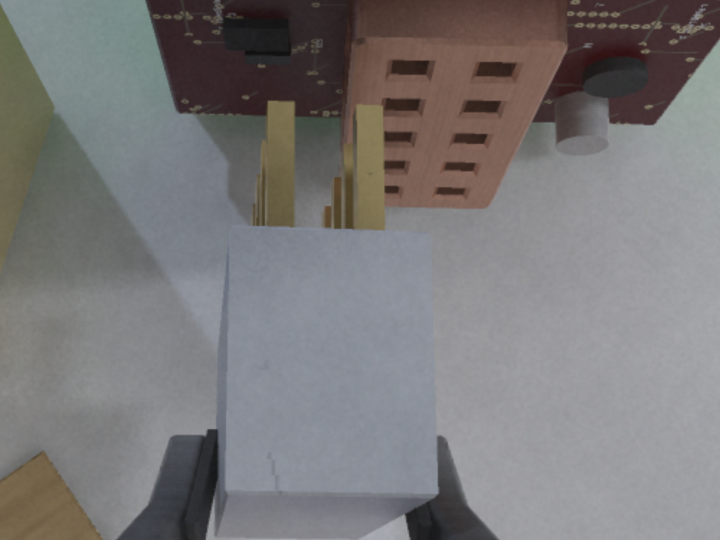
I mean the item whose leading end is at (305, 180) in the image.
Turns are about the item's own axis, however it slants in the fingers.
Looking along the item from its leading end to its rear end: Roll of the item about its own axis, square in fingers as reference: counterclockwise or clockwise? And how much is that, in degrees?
6° counterclockwise
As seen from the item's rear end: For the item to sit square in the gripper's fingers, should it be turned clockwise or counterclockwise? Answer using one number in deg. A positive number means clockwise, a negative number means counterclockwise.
-6
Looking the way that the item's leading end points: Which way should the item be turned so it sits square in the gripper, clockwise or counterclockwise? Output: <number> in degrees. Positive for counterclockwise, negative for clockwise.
6
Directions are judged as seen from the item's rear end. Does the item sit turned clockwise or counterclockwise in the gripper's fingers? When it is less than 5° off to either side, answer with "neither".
Clockwise
